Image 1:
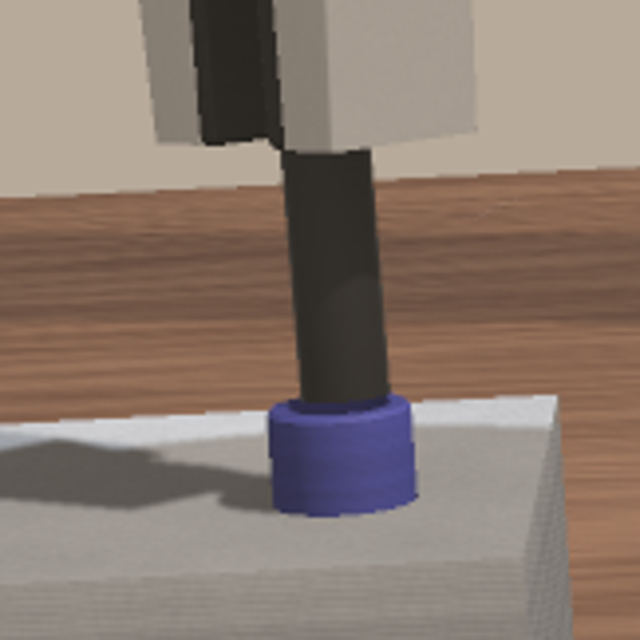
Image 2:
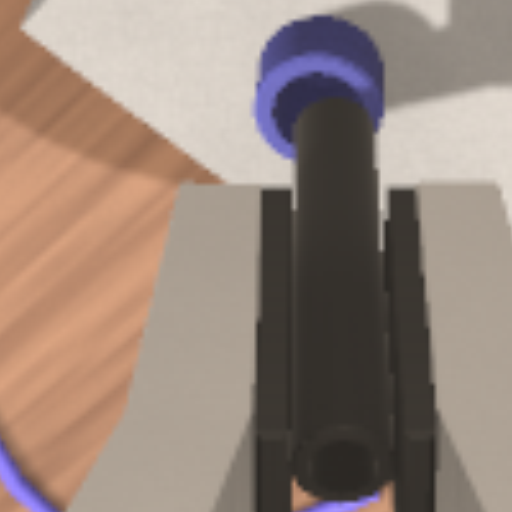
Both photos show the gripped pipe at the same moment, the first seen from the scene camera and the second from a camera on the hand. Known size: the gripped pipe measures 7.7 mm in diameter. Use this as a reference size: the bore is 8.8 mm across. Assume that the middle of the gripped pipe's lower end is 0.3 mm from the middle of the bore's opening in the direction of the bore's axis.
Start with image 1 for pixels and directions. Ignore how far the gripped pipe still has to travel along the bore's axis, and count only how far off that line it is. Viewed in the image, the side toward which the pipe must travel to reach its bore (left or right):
Left

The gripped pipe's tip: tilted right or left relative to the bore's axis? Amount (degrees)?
Right, 0.5°

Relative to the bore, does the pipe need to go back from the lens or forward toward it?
Forward toward the lens, 2.3 mm.

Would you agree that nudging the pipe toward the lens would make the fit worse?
No
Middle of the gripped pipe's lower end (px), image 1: [345, 395]
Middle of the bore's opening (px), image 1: [338, 404]
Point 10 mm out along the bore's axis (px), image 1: [330, 288]
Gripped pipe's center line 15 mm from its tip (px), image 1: [331, 220]
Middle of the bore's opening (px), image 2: [318, 113]
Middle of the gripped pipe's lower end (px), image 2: [334, 132]
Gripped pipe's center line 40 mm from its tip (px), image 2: [341, 400]
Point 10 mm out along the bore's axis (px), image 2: [314, 167]
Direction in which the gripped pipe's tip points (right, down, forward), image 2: [0.00, -0.35, 0.94]
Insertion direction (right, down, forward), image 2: [0.04, -0.34, 0.94]
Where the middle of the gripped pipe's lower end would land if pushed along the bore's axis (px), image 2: [334, 130]
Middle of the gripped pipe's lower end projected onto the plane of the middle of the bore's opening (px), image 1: [346, 399]

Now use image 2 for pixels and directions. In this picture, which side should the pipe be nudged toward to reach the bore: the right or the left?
It should be nudged toward the left.

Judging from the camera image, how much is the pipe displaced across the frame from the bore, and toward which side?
1.6 mm toward the right
